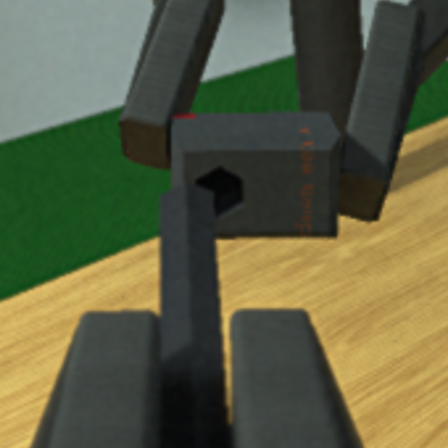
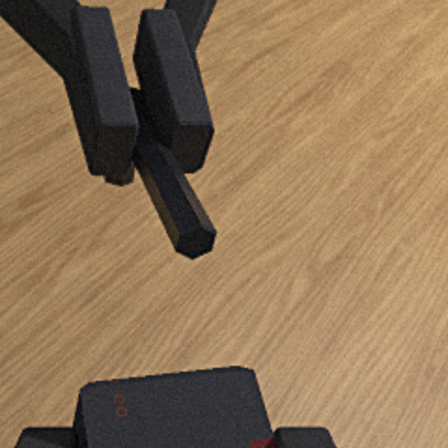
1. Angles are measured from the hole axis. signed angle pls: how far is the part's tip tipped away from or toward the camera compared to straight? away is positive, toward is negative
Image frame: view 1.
-17.6°
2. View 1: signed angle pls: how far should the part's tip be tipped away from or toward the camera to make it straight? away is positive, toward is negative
+17.6°
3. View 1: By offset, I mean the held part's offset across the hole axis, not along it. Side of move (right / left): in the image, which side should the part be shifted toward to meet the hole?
Right
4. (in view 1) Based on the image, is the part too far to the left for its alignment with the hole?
Yes
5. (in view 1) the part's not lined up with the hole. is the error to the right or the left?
to the left
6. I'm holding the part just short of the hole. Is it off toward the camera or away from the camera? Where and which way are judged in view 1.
It's off toward the camera.
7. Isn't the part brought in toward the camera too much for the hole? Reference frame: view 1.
Yes
